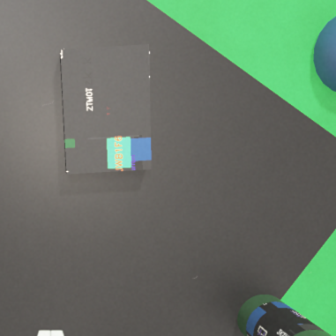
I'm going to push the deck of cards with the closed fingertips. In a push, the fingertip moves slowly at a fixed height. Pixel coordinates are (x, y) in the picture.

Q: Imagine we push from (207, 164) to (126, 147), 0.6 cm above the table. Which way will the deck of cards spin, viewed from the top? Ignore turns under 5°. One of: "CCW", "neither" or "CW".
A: CW
